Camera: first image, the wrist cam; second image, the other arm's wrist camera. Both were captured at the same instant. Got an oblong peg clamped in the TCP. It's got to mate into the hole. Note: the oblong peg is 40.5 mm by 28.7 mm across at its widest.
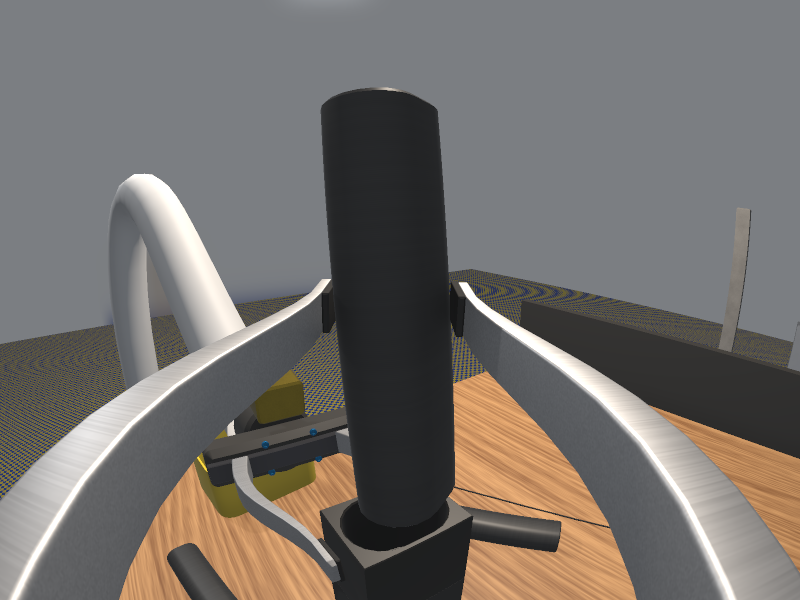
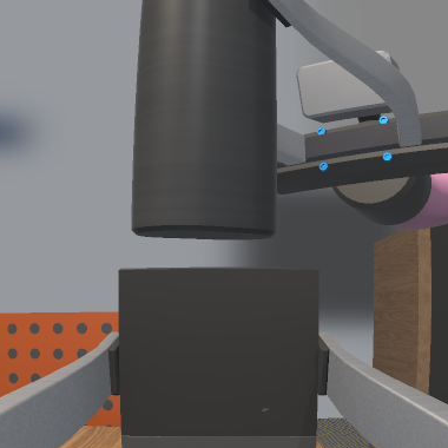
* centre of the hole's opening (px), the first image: (395, 515)
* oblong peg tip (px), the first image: (408, 494)
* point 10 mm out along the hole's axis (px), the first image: (395, 495)
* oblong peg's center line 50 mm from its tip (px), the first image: (399, 365)
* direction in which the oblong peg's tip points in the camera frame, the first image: [0.07, 0.98, 0.17]
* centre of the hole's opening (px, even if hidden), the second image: (219, 273)
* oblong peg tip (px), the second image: (205, 235)
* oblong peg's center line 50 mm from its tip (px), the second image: (208, 67)
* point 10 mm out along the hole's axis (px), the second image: (219, 236)
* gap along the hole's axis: 10.8 mm
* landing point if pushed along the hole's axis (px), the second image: (204, 274)
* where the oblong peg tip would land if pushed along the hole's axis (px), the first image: (408, 515)

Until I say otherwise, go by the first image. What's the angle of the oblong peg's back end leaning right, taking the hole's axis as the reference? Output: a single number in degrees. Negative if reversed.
-3

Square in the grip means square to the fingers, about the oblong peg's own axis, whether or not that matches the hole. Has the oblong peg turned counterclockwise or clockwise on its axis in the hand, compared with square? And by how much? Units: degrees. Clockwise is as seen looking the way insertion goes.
clockwise, 30°

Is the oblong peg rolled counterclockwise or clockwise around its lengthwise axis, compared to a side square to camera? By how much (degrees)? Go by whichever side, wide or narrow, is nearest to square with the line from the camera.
clockwise, 31°

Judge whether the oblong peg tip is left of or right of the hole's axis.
right

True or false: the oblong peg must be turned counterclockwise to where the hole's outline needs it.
False

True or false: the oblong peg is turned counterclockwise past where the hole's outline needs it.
True

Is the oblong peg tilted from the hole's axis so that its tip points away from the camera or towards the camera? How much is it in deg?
towards, 4°
